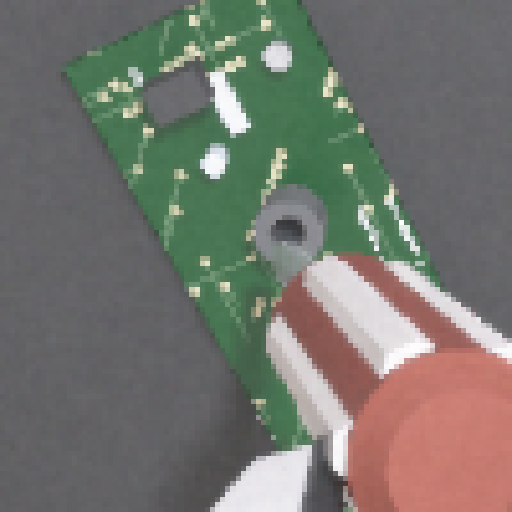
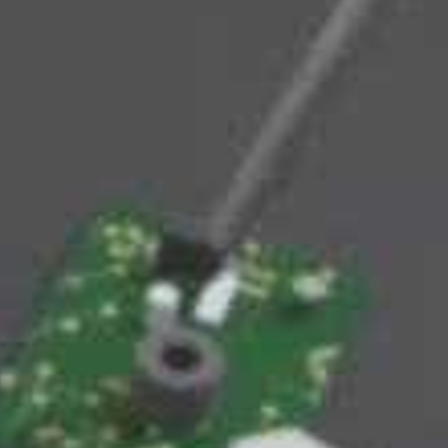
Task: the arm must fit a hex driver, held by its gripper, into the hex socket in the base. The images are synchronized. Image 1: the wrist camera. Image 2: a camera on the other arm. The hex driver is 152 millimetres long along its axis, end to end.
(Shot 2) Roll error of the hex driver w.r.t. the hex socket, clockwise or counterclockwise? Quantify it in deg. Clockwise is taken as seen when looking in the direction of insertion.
Unclear from this view: probably between 27.0° clockwise and 5.0° counterclockwise. I'd look again from closer, or from another side.
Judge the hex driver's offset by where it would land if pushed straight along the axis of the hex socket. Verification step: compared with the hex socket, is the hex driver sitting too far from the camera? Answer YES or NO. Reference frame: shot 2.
YES
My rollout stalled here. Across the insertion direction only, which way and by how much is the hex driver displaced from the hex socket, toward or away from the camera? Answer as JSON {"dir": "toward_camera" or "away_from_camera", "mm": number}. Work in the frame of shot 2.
{"dir": "away_from_camera", "mm": 1}
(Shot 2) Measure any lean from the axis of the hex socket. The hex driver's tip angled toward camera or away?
toward
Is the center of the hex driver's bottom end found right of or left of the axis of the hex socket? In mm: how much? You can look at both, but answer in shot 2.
Right, 3 mm
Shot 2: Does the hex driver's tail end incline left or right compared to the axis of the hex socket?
Right
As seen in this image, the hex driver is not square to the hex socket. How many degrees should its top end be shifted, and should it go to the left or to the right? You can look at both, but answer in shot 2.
18.0 degrees, to the left
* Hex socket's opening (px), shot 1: [288, 234]
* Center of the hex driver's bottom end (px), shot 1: [286, 258]
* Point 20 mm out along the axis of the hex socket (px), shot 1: [275, 278]
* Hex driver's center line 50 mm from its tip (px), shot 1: [323, 302]
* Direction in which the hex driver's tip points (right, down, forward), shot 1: [-0.21, -0.22, 0.95]
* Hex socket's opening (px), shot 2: [180, 356]
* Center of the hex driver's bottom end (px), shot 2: [226, 239]
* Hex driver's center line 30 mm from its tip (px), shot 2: [346, 40]
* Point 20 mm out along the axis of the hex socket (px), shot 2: [201, 233]
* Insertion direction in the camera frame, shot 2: [-0.06, 0.67, 0.74]
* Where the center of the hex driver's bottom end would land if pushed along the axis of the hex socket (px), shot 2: [204, 353]
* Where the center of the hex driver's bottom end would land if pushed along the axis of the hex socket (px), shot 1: [297, 218]
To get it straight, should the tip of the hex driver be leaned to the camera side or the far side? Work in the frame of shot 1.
Lean it 17.1° to the camera side.
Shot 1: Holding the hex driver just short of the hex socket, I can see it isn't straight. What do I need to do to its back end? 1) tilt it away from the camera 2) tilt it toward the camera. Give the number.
1
